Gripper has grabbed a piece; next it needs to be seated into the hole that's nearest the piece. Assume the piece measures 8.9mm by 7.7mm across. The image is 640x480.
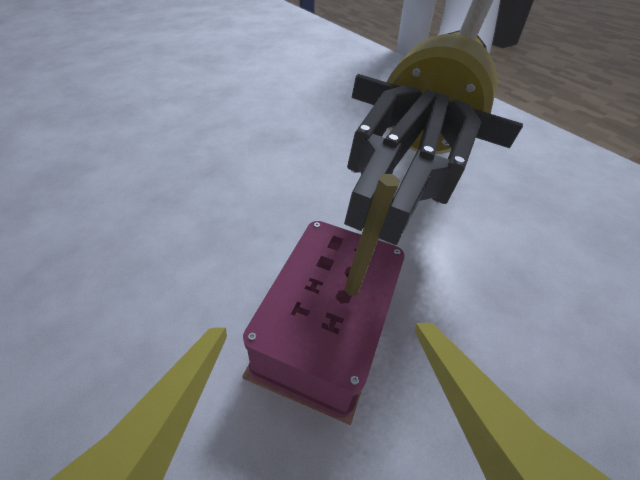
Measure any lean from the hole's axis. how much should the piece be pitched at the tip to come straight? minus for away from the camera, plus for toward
-2.3°
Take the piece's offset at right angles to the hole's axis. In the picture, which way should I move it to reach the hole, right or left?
left
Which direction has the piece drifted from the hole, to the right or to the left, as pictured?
It has drifted to the right.
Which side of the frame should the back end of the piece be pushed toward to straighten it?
Left
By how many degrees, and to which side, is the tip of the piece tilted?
3.0° to the left
